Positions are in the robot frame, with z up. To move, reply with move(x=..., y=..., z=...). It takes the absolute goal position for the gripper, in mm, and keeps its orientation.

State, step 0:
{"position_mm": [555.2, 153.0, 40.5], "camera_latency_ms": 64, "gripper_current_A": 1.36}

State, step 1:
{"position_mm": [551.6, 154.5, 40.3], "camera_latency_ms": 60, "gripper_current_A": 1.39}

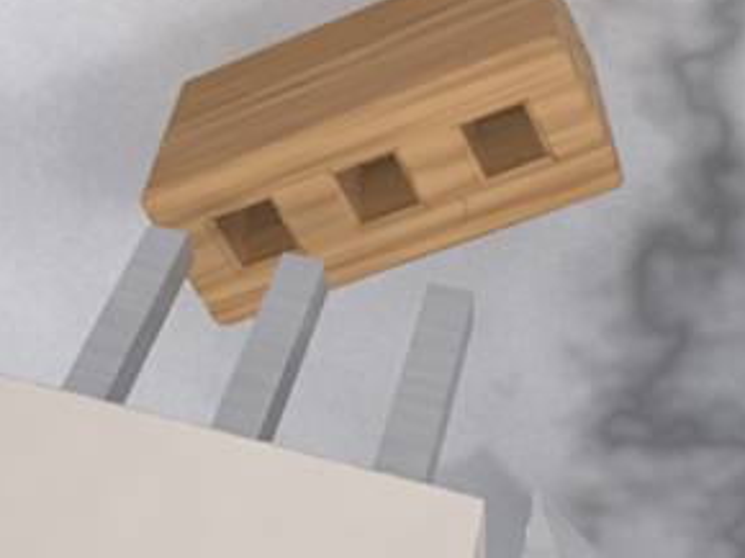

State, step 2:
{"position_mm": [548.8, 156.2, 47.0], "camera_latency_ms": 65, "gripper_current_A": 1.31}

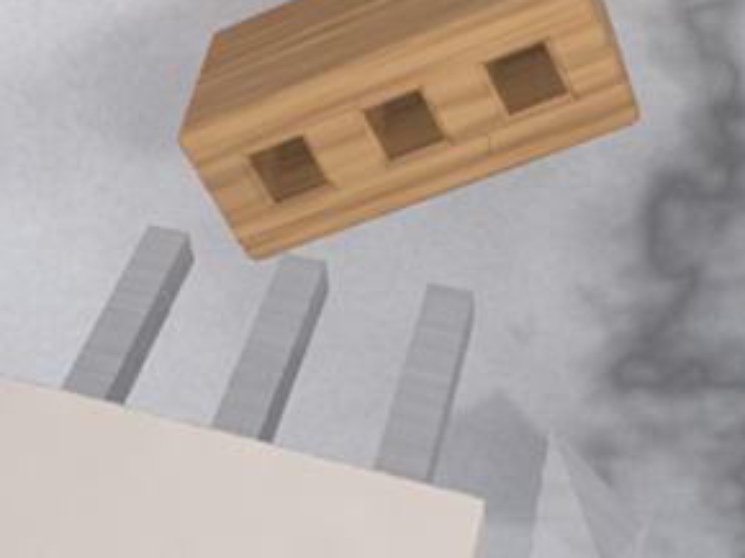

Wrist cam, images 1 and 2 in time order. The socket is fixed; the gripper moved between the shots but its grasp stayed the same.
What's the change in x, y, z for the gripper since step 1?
[-2.8, 1.7, 6.7]
